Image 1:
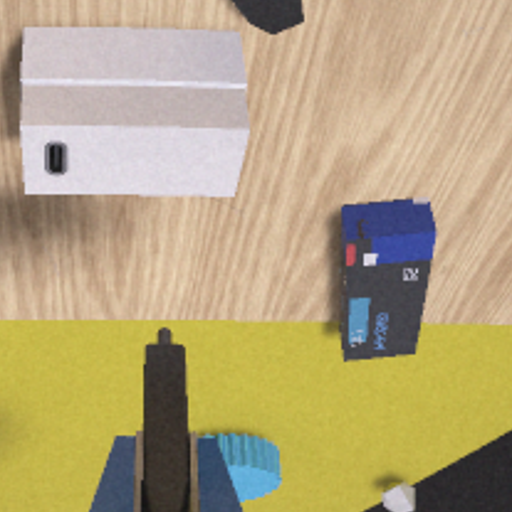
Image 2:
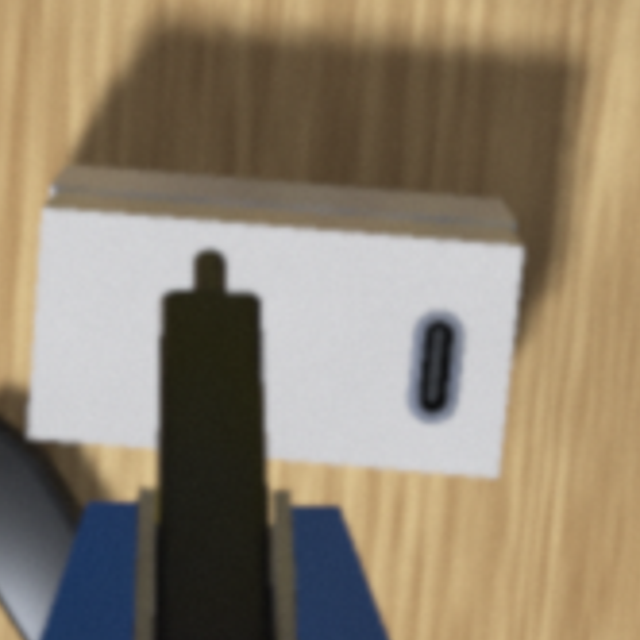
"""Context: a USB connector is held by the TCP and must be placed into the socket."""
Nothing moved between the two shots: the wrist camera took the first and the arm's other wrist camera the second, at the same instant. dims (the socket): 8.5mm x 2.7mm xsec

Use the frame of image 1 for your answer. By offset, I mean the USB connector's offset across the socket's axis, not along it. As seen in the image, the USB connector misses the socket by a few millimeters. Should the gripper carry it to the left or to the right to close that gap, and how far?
To the left, 19.6 mm

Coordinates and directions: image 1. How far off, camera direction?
12.1 mm too far from the camera.

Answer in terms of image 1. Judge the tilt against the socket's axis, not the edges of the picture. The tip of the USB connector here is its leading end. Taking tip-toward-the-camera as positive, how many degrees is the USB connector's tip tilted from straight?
-26 degrees

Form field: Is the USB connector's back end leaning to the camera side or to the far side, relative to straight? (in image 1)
The back end leans 26° to the camera side.

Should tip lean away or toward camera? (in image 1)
toward

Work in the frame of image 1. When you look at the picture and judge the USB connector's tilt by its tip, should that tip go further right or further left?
The tip should go further left.
